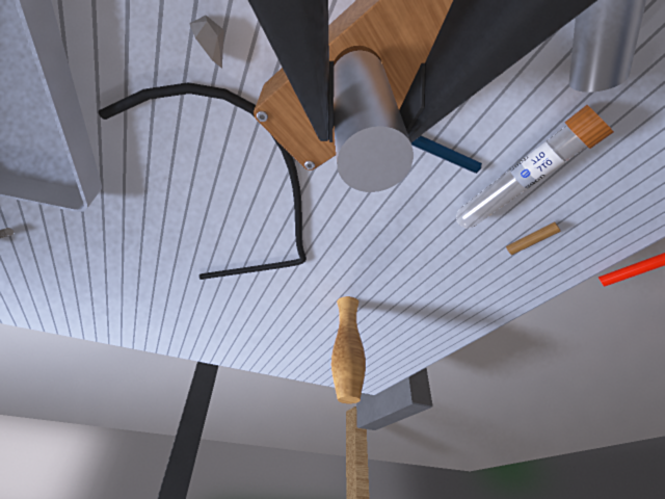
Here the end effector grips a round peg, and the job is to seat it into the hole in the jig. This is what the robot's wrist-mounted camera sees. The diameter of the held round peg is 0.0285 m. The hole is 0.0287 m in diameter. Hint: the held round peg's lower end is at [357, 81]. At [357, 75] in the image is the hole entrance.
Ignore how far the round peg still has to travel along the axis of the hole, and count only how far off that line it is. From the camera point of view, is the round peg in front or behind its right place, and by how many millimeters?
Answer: In front, 1 mm

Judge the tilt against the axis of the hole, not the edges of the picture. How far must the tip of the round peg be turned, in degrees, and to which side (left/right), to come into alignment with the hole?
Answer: 3 degrees, right

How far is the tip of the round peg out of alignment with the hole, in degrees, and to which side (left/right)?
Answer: 3 degrees, left

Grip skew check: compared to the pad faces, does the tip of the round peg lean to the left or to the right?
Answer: left

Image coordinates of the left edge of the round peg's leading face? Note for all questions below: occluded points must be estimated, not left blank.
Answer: [330, 85]

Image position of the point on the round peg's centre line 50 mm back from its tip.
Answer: [368, 131]

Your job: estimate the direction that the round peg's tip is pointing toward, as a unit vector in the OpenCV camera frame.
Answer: [-0.04, -0.75, 0.66]

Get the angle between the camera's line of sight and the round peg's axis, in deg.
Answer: 23 degrees

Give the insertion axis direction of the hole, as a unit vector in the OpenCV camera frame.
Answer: [0.02, -0.75, 0.66]

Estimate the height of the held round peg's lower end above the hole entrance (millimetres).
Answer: 11 mm

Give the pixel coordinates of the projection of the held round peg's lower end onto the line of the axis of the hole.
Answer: [357, 84]

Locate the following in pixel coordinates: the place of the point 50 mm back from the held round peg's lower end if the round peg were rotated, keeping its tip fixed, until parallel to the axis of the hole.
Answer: [361, 132]

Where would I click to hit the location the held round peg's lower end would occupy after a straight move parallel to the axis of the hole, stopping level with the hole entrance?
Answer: [357, 72]

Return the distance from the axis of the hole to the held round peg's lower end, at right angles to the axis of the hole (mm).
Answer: 2 mm
